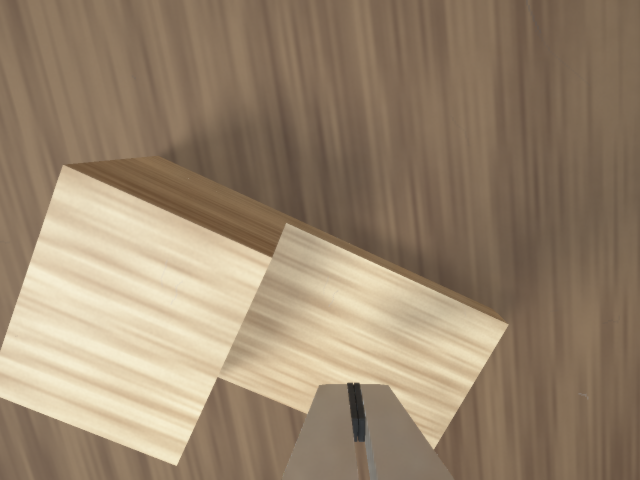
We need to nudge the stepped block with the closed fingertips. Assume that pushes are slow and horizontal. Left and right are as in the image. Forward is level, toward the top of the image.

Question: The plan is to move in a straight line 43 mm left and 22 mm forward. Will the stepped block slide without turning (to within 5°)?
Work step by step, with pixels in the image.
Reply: The push goes from (353, 392) to (193, 320).
In the image, it goes mostly left.
The center of mass is at (229, 305). Projected to the push's height, it's at (216, 330).
The push's line passes through the center of mass.
Pushing left, through the center of mass, slides it with almost no turn.
Answer: Yes
